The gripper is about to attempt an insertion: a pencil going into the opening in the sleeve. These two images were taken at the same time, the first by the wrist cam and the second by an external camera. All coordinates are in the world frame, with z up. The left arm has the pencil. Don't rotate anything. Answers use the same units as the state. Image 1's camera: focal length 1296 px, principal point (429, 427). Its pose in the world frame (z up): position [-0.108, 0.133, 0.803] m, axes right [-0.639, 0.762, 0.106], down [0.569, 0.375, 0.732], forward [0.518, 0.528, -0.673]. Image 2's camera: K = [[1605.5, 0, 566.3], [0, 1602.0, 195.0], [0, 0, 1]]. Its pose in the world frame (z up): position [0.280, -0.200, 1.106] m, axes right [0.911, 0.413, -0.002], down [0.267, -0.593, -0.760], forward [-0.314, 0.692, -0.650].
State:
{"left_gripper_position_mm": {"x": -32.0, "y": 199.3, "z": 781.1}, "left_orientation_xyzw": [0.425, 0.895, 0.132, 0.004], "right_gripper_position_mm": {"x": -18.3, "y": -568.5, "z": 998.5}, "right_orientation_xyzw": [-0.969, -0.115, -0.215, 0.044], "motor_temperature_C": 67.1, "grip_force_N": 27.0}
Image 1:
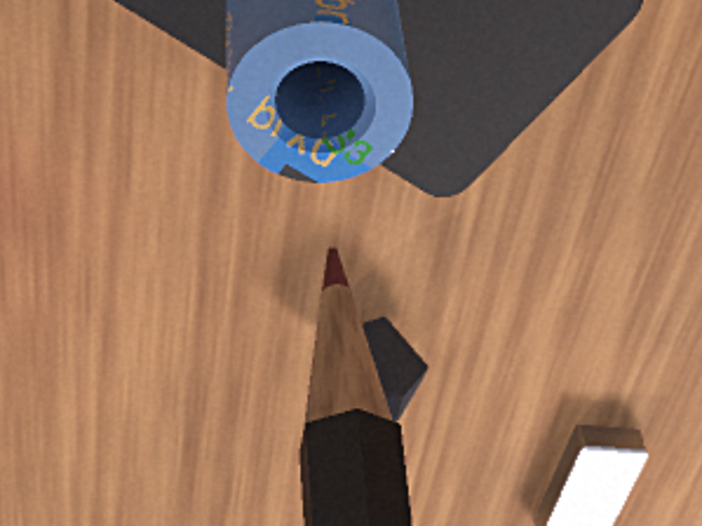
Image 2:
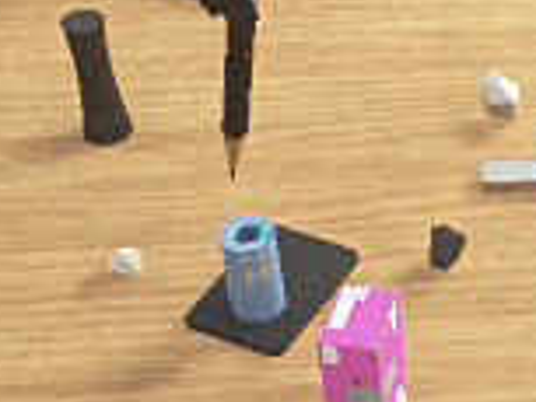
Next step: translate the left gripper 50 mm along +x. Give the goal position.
{"x": 18.0, "y": 199.3, "z": 781.1}
